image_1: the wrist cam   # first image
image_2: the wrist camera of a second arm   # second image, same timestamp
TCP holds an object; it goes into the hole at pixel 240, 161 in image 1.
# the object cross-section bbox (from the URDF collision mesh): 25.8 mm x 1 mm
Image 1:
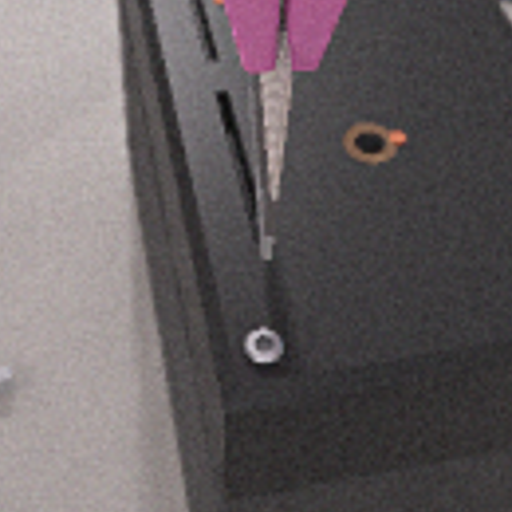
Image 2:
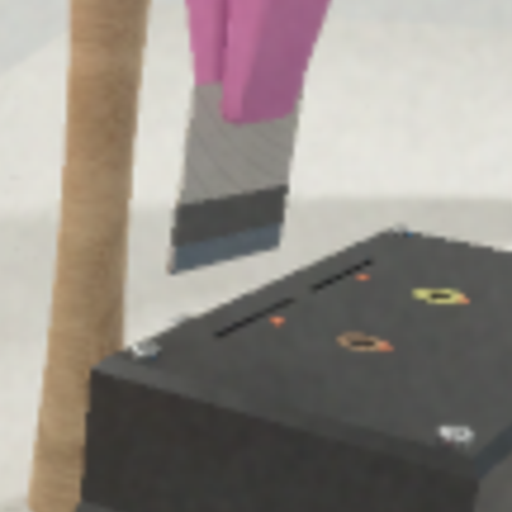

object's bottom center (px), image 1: (258, 168)
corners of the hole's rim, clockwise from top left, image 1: (216, 92), (226, 91), (268, 240), (257, 241)
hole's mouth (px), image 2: (254, 316)
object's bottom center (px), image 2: (224, 260)
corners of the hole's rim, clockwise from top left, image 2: (210, 335), (288, 297), (296, 299), (218, 337)
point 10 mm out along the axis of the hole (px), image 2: (262, 254)
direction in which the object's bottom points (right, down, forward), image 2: [-0.09, 0.92, 0.39]
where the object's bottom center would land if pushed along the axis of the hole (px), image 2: (217, 332)
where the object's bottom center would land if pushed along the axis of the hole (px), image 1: (255, 229)
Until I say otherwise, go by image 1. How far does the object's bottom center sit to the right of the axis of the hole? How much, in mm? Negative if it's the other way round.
2.3
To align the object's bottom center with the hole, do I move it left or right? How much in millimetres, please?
left, 2.3 mm
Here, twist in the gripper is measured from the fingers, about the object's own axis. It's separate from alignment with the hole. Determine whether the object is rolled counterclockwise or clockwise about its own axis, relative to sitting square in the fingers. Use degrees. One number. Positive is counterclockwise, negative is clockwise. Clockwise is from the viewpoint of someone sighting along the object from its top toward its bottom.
0
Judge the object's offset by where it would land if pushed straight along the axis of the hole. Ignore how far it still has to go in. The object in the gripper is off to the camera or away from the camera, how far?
To the camera, 11.1 mm.
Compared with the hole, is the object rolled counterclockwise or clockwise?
clockwise
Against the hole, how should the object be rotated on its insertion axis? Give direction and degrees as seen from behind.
Anticlockwise 9°
